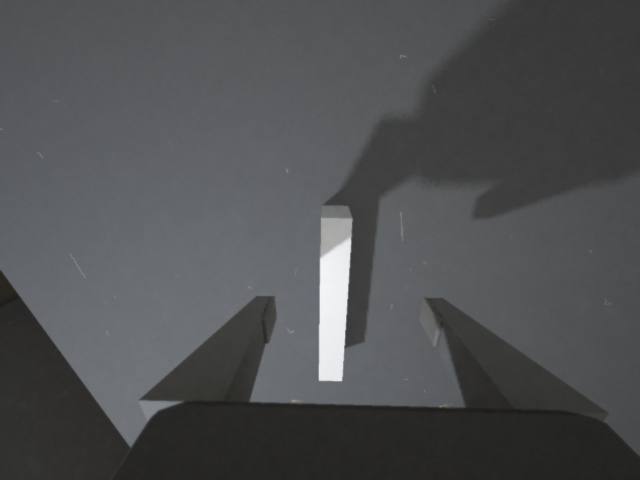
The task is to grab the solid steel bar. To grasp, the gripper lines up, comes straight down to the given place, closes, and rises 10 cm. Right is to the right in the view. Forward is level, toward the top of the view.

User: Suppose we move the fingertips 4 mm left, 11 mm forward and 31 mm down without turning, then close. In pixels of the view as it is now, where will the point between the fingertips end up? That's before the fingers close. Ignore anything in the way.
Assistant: [338, 258]

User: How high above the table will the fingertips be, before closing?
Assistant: 30 mm

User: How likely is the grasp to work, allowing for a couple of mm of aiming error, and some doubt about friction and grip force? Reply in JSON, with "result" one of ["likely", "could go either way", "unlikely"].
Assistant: {"result": "could go either way"}

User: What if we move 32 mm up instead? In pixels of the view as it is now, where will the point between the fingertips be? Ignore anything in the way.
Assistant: [354, 362]

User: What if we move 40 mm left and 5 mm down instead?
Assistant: [269, 299]

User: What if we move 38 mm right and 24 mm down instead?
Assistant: [410, 282]

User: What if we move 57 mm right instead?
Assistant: [466, 309]

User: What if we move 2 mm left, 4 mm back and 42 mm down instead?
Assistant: [340, 271]
